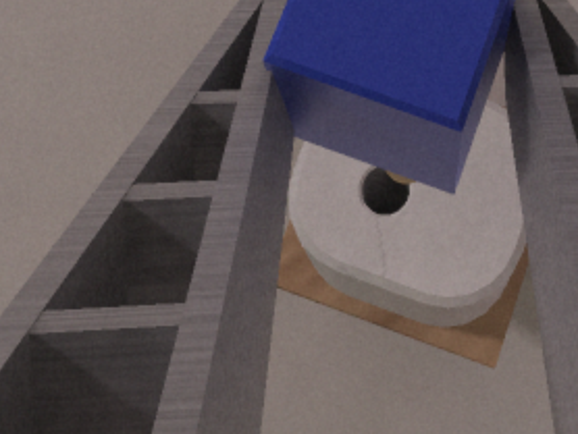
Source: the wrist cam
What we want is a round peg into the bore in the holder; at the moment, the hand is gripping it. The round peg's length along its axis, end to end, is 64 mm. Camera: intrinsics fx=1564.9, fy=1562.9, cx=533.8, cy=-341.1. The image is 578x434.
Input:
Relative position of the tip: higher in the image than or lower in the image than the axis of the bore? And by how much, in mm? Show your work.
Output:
Tip at (407, 157), bore at (385, 189)
Gap along the axis ≈ 25.2 mm
Pushed straight in, it lands at (408, 194)
Its miss has a component of 4.3 px toward the bottom of the picture
Scale that way ≈ 9.03 px/mm
Offset = 4.3 / 9.03 = 0.5 mm
=> lower, 0.5 mm
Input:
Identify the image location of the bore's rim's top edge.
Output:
(386, 164)
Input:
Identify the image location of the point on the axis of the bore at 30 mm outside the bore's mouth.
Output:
(380, 144)
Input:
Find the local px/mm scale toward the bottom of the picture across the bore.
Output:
9.0
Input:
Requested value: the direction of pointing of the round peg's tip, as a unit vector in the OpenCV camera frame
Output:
[-0.06, 0.45, 0.89]
